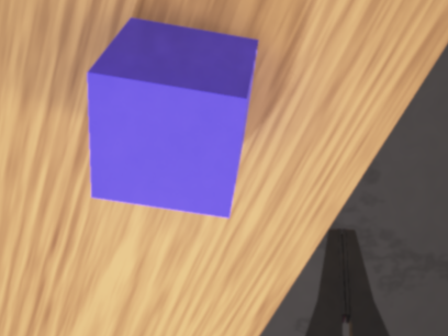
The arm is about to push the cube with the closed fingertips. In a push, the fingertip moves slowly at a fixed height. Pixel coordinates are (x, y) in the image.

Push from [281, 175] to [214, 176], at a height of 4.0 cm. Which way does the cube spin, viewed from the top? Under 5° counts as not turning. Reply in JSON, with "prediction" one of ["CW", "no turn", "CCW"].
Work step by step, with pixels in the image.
In the image, it goes mostly left.
The center of mass is at [178, 115]. Projected to the push's height, it's at [174, 126].
The push's line passes below the center of mass.
Pushing left, below the center of mass, turns it clockwise.
Answer: {"prediction": "CW"}
